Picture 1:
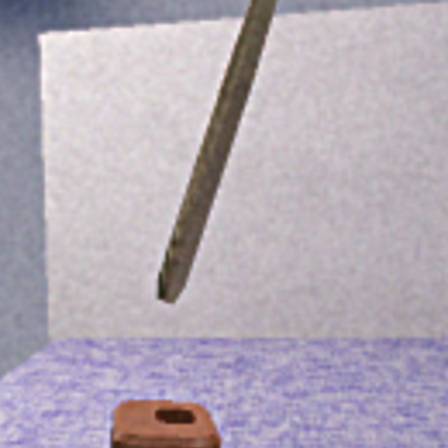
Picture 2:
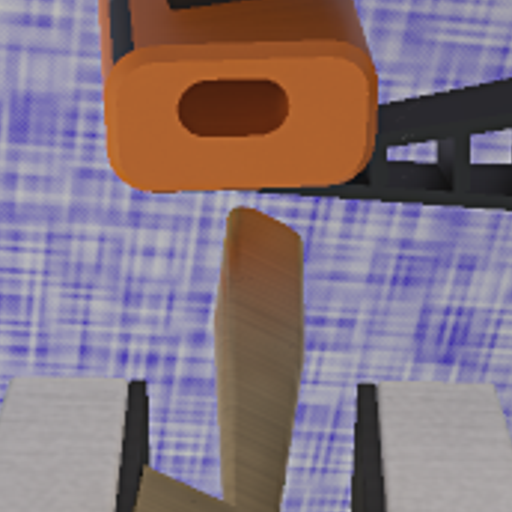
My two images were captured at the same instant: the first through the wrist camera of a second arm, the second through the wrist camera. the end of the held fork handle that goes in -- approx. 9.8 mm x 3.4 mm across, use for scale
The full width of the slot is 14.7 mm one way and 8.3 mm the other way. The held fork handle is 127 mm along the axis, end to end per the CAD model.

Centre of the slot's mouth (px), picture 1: [175, 415]
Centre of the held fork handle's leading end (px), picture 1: [165, 301]
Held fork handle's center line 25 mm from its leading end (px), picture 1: [206, 175]
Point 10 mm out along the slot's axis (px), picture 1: [177, 368]
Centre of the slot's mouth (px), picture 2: [233, 108]
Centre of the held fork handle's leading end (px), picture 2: [265, 222]
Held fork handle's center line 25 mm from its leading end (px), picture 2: [262, 282]
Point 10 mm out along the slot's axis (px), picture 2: [240, 145]
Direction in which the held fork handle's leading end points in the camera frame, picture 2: [0.02, -0.38, 0.93]
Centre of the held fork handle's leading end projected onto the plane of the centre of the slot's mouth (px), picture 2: [247, 131]
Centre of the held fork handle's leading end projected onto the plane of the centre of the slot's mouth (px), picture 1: [159, 417]

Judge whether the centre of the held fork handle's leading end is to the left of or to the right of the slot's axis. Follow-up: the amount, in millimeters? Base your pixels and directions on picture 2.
Right, 1 mm

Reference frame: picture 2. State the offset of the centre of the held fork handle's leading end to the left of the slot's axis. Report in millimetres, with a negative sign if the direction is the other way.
-1

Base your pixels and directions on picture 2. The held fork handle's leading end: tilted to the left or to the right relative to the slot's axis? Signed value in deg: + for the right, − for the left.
4

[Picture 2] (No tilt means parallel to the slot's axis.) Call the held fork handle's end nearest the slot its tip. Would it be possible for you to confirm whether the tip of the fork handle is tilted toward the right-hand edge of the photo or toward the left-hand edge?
It is tilted toward the right-hand edge.

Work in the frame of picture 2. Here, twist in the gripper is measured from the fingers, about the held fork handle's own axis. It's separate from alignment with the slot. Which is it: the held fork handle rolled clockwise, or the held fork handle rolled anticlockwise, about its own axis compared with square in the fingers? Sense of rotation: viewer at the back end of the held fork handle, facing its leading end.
Clockwise

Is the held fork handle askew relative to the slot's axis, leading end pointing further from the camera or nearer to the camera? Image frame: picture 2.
Further

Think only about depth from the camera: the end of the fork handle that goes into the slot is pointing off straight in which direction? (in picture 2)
Away from the camera

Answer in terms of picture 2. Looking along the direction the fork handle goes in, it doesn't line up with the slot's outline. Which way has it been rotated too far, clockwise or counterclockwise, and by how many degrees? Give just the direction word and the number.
clockwise 26

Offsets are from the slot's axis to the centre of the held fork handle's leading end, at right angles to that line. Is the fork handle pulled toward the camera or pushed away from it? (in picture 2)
pushed

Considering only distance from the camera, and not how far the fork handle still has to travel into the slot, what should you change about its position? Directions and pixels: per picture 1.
Move it farther from the camera

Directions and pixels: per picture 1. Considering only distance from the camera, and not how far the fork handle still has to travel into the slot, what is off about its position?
It is too close to the camera
